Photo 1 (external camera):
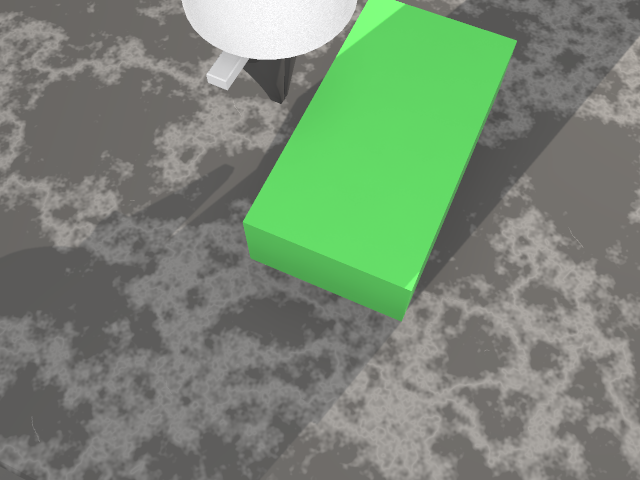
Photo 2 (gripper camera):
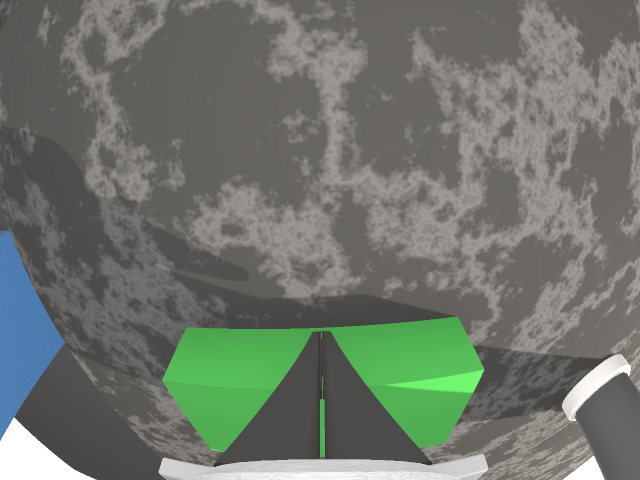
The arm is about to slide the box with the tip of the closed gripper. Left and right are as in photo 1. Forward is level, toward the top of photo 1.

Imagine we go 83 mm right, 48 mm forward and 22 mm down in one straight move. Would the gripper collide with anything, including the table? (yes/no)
yes
